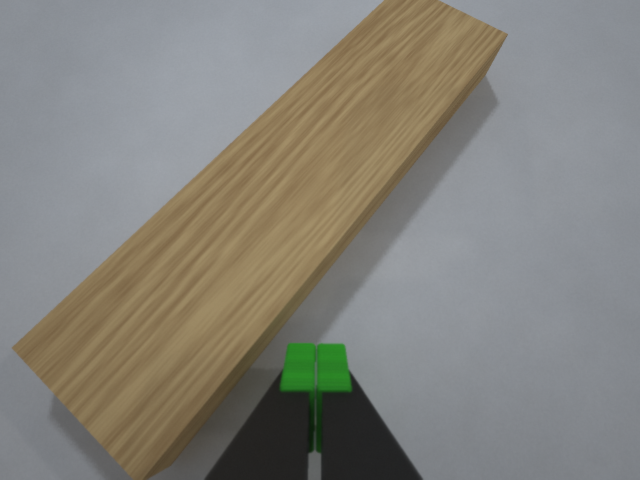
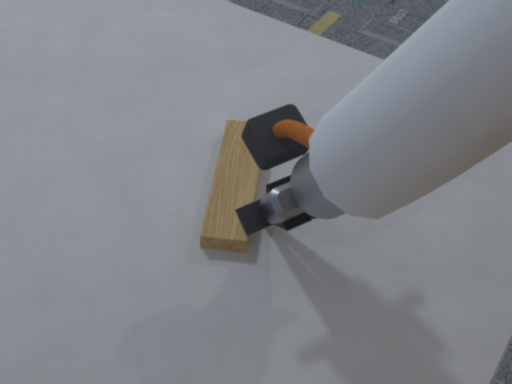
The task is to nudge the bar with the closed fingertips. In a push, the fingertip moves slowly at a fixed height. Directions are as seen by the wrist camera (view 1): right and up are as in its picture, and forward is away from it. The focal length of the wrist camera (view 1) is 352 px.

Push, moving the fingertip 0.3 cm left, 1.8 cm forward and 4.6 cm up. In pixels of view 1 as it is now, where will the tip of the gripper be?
(305, 195)

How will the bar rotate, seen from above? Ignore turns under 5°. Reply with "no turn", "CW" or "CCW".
CW
